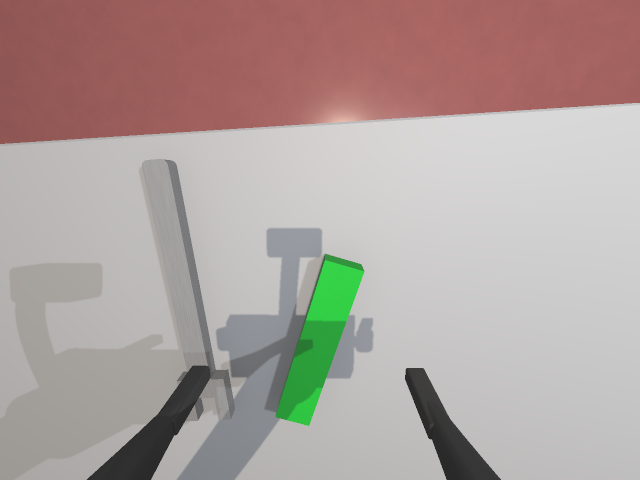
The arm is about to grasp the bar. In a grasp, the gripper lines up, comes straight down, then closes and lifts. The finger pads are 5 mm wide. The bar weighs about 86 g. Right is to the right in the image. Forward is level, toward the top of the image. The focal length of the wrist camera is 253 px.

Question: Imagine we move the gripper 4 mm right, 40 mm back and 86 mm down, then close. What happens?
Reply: It's held firmly, and lifts cleanly.

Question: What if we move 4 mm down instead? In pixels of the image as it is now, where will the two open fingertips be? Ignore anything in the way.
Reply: [213, 365] and [402, 367]

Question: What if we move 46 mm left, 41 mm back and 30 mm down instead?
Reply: [169, 389] and [318, 391]

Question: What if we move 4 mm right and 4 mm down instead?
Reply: [220, 366] and [409, 368]

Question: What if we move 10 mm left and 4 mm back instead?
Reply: [192, 377] and [384, 379]

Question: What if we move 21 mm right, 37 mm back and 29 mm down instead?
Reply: [265, 387] and [418, 389]

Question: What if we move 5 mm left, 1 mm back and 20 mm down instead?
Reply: [216, 349] and [386, 351]

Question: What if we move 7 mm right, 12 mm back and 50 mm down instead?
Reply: [251, 336] and [392, 337]

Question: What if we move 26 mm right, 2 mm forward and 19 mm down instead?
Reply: [265, 346] and [438, 347]
